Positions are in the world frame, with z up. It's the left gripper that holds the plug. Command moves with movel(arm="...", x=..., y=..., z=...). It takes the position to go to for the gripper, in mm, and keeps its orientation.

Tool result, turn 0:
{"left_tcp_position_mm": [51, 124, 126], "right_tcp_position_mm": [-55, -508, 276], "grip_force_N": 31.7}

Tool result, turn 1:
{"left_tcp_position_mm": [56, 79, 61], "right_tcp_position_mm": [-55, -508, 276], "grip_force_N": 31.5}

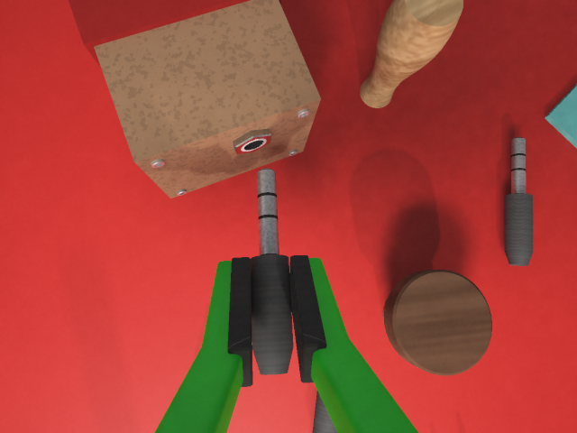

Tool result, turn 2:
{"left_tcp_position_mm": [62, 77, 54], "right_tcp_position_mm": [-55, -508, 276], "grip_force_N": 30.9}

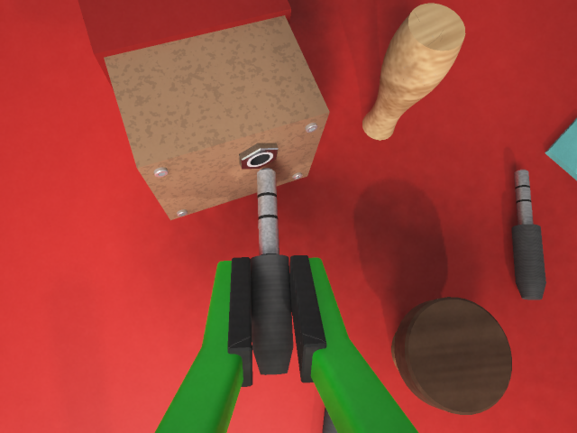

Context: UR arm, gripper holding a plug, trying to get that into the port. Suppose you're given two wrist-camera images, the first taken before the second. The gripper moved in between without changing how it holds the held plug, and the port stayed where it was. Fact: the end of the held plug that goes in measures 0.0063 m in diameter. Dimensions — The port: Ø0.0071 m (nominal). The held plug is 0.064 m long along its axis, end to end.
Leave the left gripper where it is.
movel(arm="left", x=62, y=77, z=54)

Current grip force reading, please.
30.9 N
